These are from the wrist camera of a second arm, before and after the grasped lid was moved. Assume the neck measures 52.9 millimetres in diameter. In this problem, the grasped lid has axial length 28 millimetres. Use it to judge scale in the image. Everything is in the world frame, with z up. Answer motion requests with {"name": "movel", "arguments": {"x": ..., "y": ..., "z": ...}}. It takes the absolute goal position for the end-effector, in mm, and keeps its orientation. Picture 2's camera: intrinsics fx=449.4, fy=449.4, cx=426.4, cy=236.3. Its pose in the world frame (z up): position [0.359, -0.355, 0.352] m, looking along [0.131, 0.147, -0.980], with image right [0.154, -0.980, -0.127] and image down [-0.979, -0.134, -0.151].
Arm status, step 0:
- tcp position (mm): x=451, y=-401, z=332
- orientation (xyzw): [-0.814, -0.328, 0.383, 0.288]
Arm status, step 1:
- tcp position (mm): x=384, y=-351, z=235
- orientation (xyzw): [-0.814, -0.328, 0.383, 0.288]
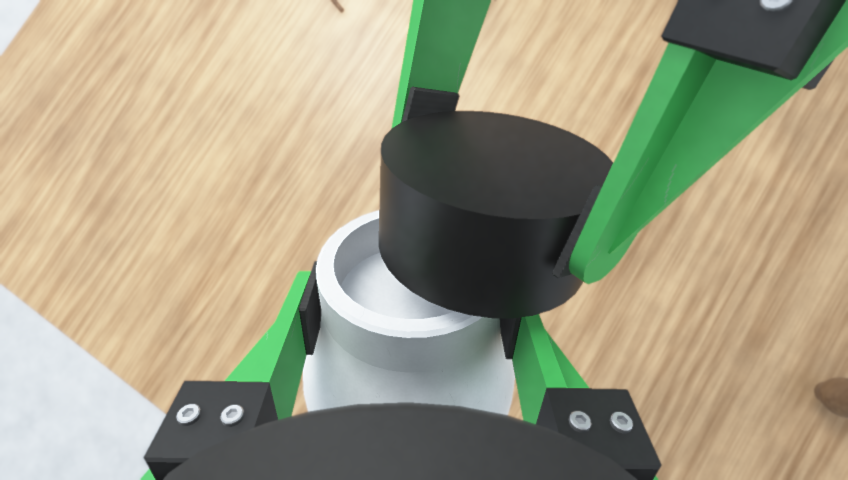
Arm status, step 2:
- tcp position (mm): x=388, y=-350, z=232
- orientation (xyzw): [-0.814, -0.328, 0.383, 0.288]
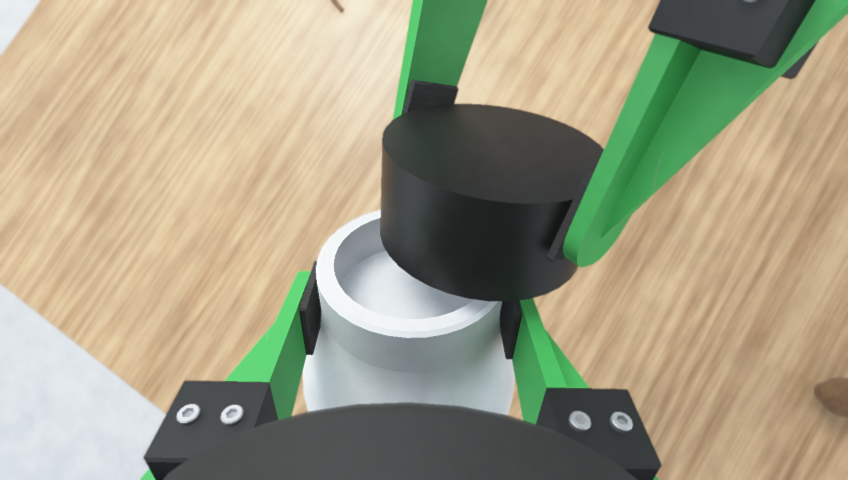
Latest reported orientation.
[-0.814, -0.328, 0.383, 0.288]
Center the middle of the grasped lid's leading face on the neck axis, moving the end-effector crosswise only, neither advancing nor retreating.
{"name": "movel", "arguments": {"x": 379, "y": -333, "z": 241}}
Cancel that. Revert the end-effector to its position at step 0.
{"name": "movel", "arguments": {"x": 451, "y": -401, "z": 332}}
